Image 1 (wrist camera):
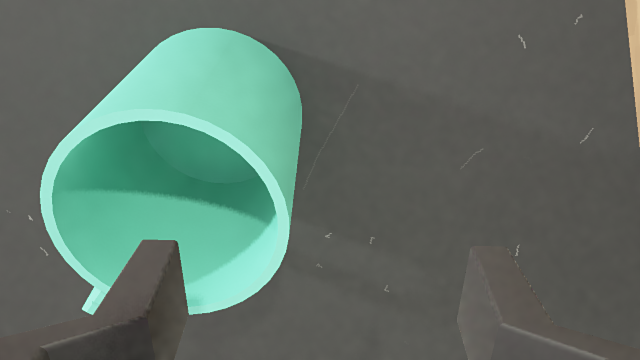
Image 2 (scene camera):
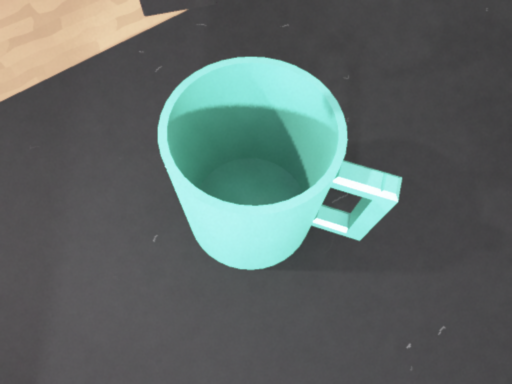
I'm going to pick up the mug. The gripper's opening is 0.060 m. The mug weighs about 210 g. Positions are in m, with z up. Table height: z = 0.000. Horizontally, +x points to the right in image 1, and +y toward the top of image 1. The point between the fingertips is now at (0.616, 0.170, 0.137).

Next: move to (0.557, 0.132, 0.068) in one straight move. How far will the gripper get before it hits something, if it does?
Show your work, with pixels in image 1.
Path of the gripper's tip: (323, 282) to (161, 234)
Height above the table: 0.137 m to 0.068 m
After 0.070 m, a finger hits the mug at (85, 267).
Answer: About 0.070 m

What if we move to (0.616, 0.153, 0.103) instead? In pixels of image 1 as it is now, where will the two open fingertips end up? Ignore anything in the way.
(219, 246) and (429, 250)

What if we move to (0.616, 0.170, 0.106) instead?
(211, 203) and (438, 207)

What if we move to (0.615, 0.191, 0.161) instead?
(124, 279) and (510, 287)

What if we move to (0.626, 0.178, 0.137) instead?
(227, 253) and (517, 259)

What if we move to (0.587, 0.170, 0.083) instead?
(131, 161) and (329, 164)

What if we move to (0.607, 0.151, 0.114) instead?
(180, 277) and (401, 282)

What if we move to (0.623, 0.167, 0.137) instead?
(217, 291) and (494, 296)
